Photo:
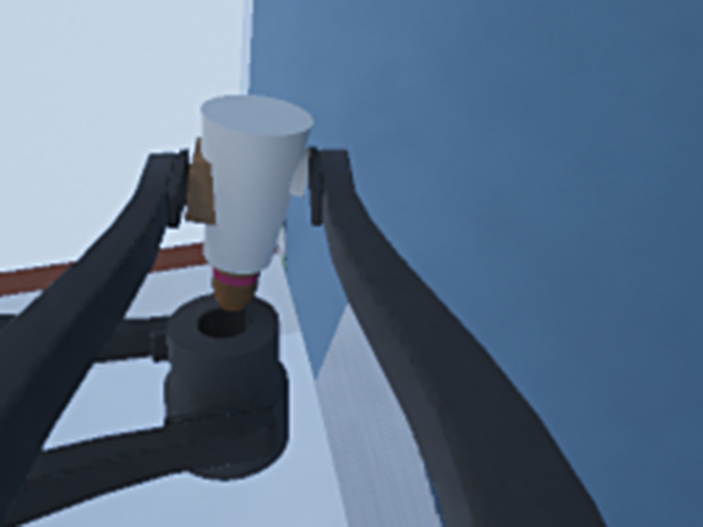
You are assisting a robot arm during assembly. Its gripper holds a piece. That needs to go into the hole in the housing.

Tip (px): (232, 303)
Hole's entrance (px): (223, 322)
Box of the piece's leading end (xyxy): [218, 295, 245, 311]
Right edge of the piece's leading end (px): (245, 304)
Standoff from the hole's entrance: 1.5 mm
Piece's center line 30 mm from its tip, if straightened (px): (225, 152)
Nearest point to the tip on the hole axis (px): (223, 314)
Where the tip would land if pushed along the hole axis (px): (232, 310)
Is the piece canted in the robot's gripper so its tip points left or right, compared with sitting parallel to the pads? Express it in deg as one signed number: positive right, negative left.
-9
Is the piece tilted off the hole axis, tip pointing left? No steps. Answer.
Yes
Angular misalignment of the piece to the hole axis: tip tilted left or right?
Left
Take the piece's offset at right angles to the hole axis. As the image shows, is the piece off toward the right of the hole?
Yes
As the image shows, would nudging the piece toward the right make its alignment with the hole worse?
Yes
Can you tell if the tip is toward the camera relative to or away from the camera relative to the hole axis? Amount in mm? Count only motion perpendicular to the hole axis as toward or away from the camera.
Away, 3.5 mm
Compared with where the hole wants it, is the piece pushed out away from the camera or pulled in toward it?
Pushed out
